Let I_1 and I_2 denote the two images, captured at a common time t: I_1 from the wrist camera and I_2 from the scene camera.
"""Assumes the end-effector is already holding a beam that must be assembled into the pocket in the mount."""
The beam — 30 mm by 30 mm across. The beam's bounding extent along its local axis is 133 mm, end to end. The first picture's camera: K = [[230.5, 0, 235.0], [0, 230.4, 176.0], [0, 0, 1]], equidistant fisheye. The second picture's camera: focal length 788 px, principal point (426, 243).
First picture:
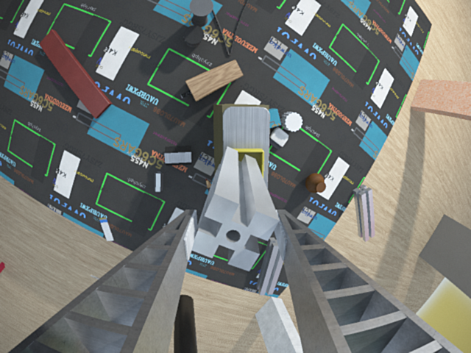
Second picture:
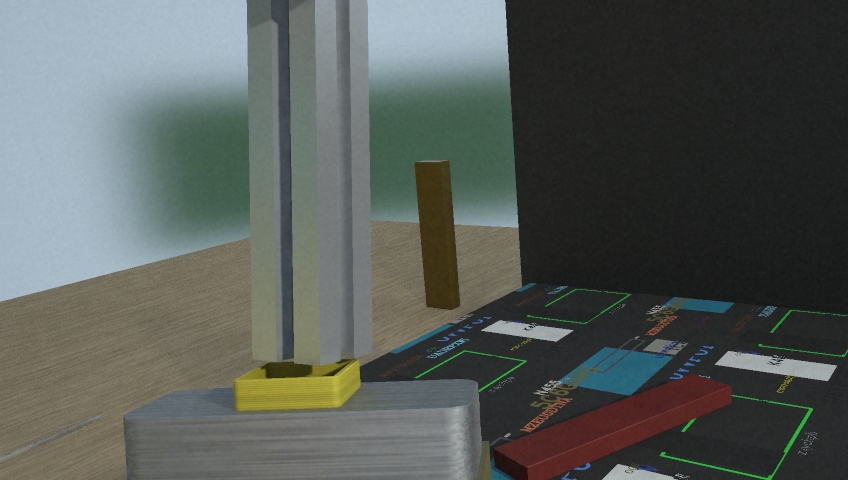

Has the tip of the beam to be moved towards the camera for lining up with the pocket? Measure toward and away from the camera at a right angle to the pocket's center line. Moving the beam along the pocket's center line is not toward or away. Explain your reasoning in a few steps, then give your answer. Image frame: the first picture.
The first picture: tip at (235, 166), pocket at (246, 167)
The second picture: tip at (313, 356), pocket at (299, 368)
Let g be the gap along the axis, d the offset away from the first picture's camera, and s the offset to the right in the first picture
s ≈ -10.8 mm
In the first picture it looks -3.2 mm out along the axis: 0.28 g + 0.96 d + 0.08 s = -3.2
In the second picture it looks 4.0 mm out along the axis: 0.99 g + 0.03 d - 0.16 s = 4.0
Solving: g = 2.4 mm, d = -3.1 mm
=> no
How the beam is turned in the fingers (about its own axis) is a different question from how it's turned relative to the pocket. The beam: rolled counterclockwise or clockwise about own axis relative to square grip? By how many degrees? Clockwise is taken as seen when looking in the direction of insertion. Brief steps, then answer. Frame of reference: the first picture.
Across its tip, its midline runs from (221, 160) to (248, 172)
Square in the fingers, that would run from (219, 166) to (250, 166)
So it's rolled about 24° clockwise
=> clockwise, 24 degrees
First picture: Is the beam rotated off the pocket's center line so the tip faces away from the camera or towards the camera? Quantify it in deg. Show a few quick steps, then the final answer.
If it were straight, the beam would be seen about 16° from end-on
It's seen about 13° from end-on
Its tail end leans 16 - 13 = 3° towards the camera, so its tip points away from the camera
=> away, 3 degrees
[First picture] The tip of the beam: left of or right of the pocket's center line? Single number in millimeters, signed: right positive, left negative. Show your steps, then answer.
Tip at (235, 166), pocket at (246, 167)
Gap along the axis ≈ 2.4 mm
Pushed straight in, it lands at (235, 165)
Its miss has a component of 10.8 px left
Scale that way ≈ 1.01 px/mm
Offset = 10.8 / 1.01 = 10.7 mm
=> -10.7
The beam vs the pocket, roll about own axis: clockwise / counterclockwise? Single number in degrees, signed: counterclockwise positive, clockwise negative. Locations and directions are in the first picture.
-24
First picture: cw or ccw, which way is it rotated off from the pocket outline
cw
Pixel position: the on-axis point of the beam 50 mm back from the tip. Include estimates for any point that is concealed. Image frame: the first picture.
(234, 181)
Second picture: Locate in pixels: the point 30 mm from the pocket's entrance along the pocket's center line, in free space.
(293, 281)
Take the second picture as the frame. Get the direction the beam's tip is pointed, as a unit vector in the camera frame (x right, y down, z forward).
[0.01, 1.00, 0.01]
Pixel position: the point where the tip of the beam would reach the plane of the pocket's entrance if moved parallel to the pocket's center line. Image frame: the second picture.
(313, 363)
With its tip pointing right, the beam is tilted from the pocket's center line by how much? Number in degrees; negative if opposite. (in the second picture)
-3
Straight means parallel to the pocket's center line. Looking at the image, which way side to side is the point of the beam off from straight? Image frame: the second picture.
Left
